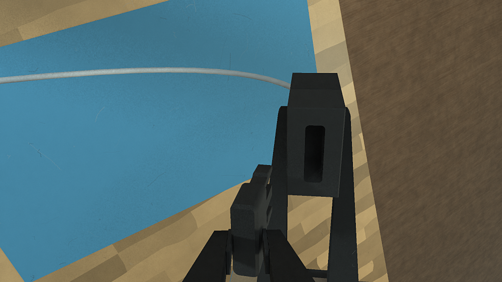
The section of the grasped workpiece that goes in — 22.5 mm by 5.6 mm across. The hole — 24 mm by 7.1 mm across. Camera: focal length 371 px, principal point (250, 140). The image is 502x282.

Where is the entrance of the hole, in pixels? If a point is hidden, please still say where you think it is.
(314, 155)
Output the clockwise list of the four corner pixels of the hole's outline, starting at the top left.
(305, 125), (325, 125), (322, 182), (303, 182)
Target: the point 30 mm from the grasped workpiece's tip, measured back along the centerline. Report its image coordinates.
(248, 232)
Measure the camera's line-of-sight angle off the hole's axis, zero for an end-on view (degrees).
28°
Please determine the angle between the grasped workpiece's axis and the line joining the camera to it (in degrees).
30°
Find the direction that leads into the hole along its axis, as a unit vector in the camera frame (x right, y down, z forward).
[0.14, -0.43, 0.89]
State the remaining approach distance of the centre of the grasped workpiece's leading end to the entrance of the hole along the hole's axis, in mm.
1.1 mm
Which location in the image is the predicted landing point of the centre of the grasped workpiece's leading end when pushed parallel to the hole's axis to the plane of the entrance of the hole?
(265, 186)
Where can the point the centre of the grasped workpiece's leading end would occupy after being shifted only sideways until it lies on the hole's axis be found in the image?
(314, 156)
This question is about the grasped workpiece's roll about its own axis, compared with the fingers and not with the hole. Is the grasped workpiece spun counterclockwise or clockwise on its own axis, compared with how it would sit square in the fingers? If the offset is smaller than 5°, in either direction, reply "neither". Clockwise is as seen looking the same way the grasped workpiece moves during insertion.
neither
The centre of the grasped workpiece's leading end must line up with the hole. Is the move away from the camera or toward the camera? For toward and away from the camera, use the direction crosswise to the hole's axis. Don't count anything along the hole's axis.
toward
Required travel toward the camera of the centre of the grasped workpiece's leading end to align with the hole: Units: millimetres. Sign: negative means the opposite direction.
16.2
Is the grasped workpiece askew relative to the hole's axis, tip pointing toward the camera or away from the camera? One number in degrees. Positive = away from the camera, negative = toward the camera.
4
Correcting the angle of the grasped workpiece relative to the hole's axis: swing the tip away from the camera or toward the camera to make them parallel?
toward
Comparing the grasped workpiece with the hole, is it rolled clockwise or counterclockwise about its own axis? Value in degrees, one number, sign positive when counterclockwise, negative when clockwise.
0
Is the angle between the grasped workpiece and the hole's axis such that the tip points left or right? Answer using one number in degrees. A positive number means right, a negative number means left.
4
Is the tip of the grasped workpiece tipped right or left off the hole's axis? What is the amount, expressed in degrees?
right, 4°
